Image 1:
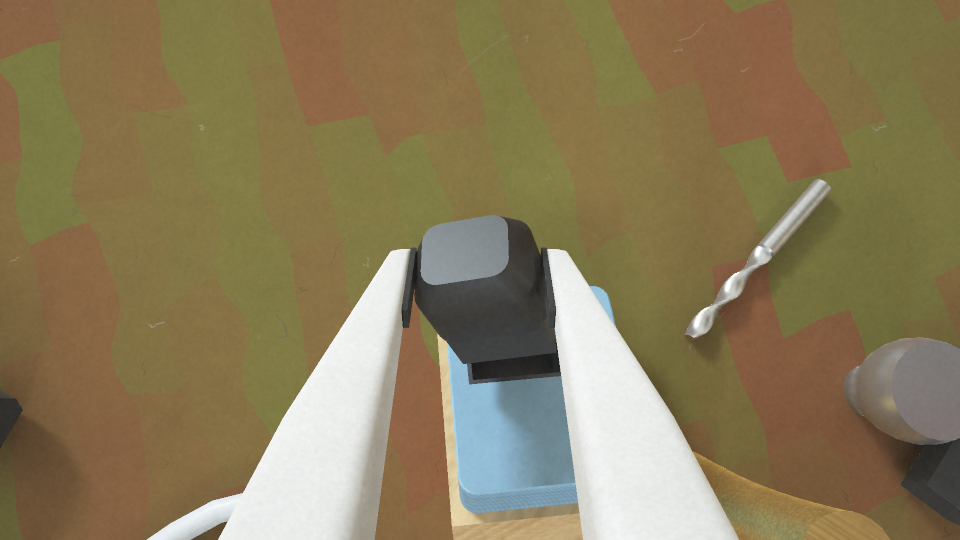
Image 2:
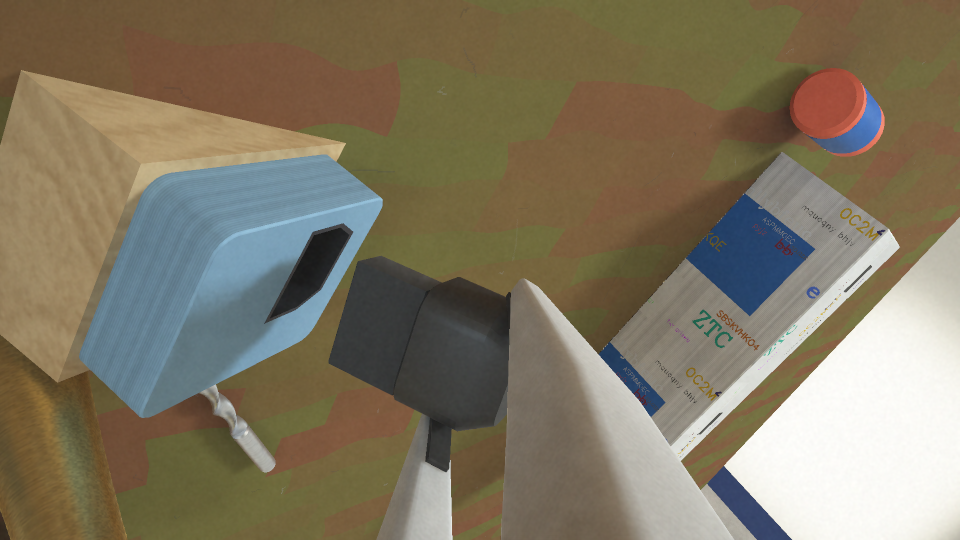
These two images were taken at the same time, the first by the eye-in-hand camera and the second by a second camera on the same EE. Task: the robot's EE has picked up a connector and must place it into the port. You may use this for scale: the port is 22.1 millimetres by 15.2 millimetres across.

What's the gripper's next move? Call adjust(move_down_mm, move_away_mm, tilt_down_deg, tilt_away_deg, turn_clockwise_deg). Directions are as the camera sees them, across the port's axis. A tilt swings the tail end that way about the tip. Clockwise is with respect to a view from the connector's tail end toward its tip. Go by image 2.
adjust(0.7, 2.7, 14, 9, -6)
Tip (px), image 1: x=508, y=329
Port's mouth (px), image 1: x=513, y=348
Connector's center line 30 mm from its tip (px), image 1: x=471, y=263
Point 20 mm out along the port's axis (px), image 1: x=517, y=308
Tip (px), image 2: x=361, y=305
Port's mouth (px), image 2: x=313, y=269
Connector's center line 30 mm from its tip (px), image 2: x=493, y=367
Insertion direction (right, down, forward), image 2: [-0.77, -0.61, 0.18]
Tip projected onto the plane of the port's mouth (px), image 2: x=312, y=264
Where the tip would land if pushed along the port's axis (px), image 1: x=506, y=355
